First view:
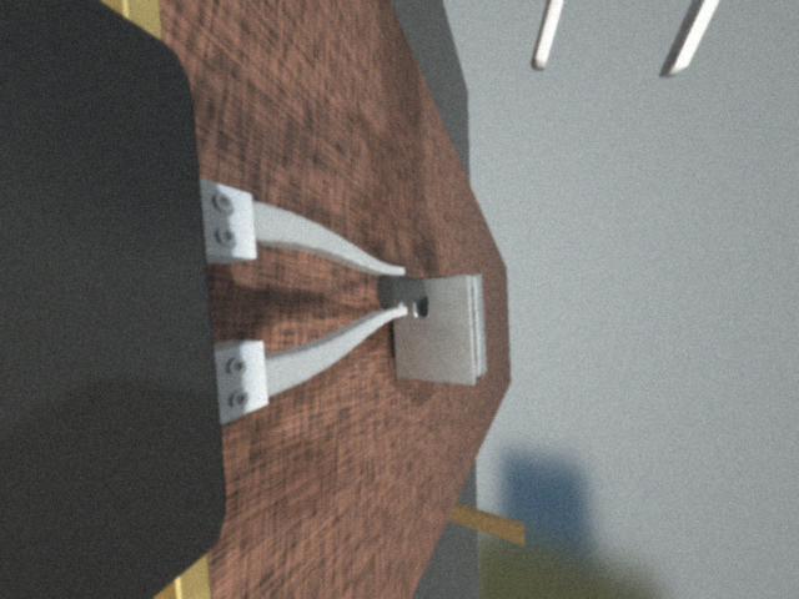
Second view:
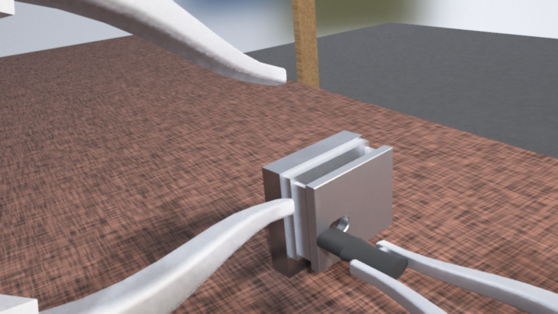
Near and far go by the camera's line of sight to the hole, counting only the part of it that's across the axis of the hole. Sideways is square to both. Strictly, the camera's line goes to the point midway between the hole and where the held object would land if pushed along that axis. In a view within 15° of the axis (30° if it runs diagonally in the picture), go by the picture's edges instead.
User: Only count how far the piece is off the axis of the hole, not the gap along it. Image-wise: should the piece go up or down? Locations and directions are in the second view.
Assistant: Up
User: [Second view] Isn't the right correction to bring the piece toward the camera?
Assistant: No
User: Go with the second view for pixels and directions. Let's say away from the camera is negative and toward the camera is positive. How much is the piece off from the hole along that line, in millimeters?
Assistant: +8.1 mm
